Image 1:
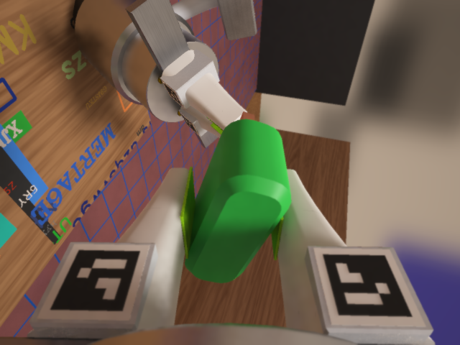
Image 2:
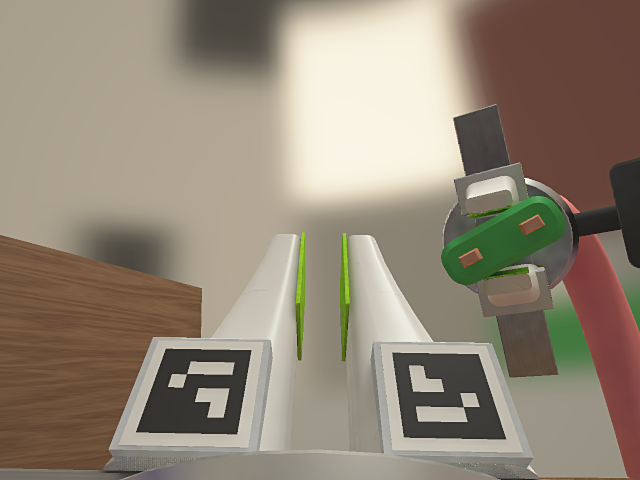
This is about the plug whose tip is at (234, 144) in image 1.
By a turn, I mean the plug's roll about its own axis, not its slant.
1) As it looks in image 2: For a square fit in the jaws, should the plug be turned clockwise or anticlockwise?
clockwise

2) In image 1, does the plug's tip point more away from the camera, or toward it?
away
